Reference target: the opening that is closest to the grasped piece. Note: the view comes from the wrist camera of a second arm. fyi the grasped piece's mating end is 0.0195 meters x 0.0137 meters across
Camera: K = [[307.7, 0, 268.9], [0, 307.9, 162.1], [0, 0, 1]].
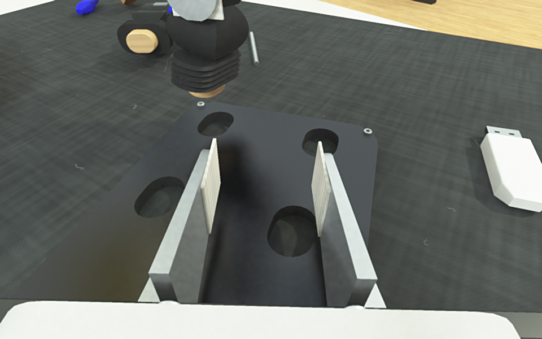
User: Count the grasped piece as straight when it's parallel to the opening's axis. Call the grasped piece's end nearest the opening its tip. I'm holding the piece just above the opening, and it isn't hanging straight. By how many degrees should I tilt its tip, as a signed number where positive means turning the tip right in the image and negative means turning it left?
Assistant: 12°
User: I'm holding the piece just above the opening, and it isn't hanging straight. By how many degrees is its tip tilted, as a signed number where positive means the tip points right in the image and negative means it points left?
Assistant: -12°
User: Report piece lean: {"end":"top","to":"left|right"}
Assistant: {"end":"top","to":"right"}
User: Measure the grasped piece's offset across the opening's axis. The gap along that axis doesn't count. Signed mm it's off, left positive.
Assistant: 1.8 mm
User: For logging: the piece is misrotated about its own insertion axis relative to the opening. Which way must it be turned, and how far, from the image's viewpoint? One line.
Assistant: counterclockwise 10 degrees
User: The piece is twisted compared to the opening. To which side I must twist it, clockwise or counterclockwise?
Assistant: Counterclockwise
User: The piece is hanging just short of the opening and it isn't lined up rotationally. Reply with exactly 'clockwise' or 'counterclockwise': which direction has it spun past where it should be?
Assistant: clockwise
